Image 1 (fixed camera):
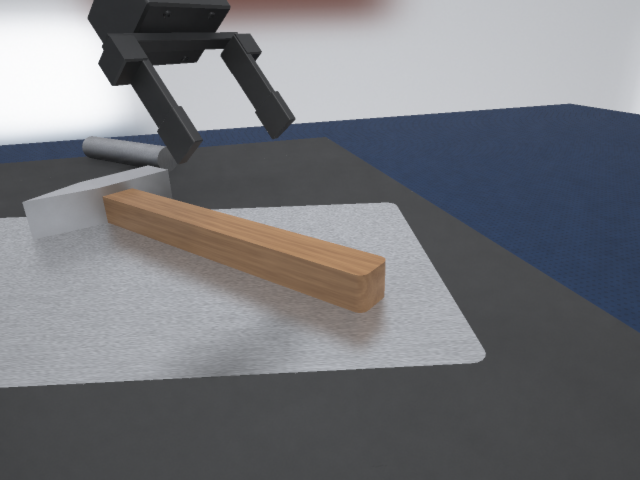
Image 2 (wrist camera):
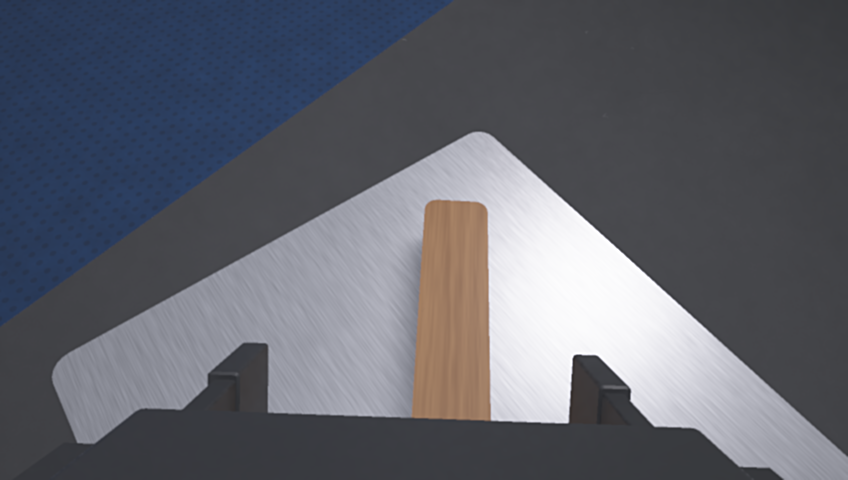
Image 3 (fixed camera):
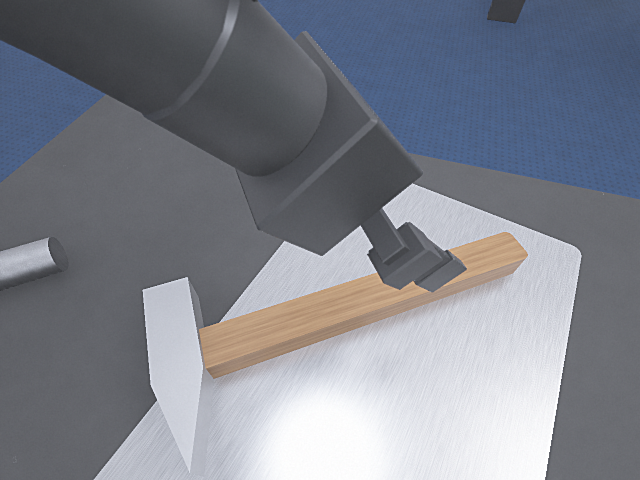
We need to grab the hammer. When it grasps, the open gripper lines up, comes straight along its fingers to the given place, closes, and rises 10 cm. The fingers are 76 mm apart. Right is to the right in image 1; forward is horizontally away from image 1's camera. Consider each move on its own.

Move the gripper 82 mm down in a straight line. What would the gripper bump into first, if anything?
The table

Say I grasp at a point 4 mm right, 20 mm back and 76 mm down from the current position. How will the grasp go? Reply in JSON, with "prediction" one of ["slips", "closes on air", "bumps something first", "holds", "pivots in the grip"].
{"prediction": "bumps something first"}

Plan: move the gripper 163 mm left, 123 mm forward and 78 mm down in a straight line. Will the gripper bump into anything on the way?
Yes.
